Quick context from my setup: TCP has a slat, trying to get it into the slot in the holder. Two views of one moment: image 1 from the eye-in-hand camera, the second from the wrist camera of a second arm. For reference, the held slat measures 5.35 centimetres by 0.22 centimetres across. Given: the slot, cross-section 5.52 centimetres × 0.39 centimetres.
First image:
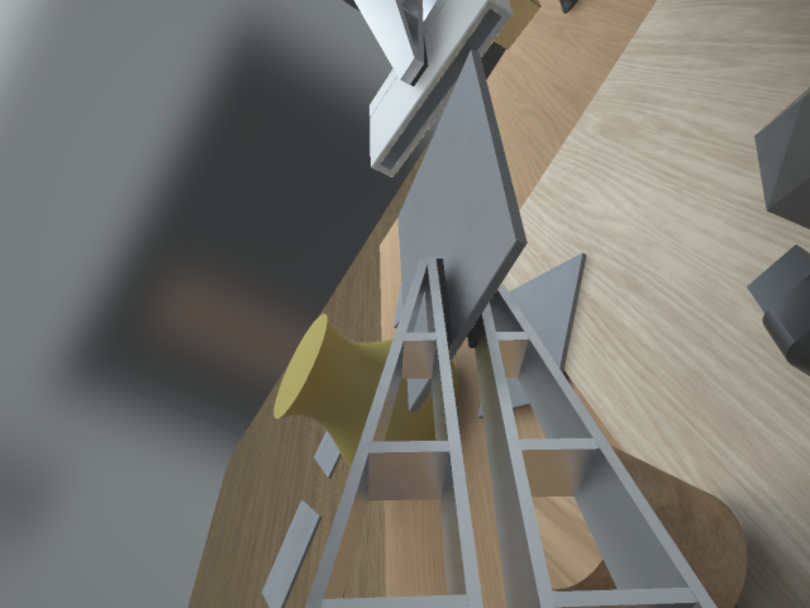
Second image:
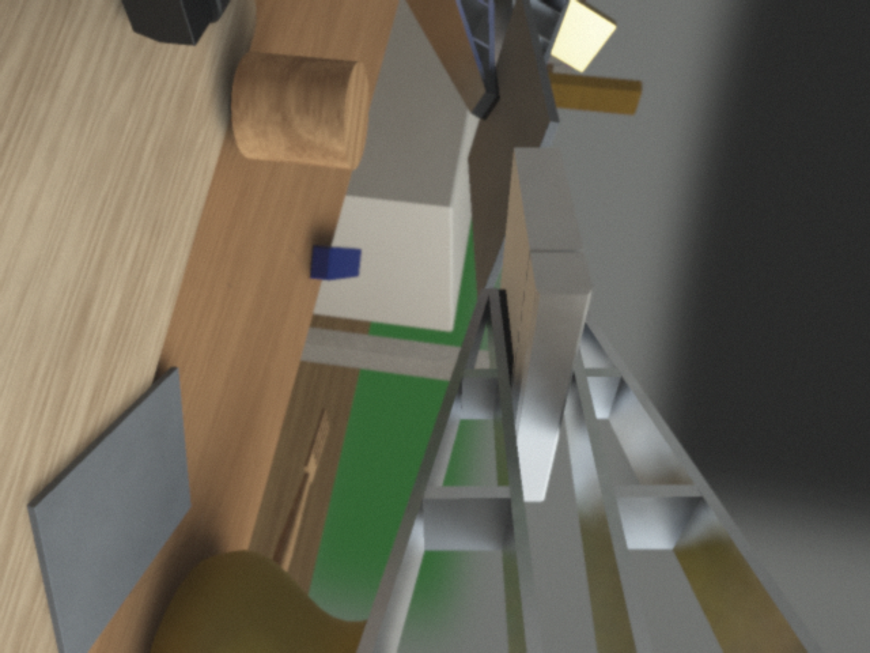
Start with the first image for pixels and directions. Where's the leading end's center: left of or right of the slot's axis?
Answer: left
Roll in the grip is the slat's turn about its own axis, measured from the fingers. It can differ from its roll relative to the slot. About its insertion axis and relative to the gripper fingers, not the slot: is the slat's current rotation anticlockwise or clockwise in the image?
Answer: clockwise
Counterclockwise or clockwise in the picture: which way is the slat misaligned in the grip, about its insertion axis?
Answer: clockwise
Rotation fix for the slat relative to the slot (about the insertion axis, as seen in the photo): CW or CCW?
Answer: CW
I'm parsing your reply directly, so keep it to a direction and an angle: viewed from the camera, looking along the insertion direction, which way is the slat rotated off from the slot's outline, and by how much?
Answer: counterclockwise 13°
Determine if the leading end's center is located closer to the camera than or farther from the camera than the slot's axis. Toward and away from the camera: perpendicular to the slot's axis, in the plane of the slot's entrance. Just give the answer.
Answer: farther
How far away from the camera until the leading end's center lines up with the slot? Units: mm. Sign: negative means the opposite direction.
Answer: -2
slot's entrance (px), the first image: [435, 98]
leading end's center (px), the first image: [434, 143]
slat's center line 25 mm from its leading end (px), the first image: [442, 204]
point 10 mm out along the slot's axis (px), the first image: [438, 117]
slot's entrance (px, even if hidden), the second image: [521, 271]
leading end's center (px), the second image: [514, 224]
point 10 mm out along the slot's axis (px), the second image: [516, 240]
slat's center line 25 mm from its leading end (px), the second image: [505, 162]
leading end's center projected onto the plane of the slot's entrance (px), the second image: [521, 281]
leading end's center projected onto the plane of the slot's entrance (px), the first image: [429, 105]
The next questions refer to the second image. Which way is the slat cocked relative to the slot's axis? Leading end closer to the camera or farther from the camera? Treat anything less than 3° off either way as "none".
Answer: none
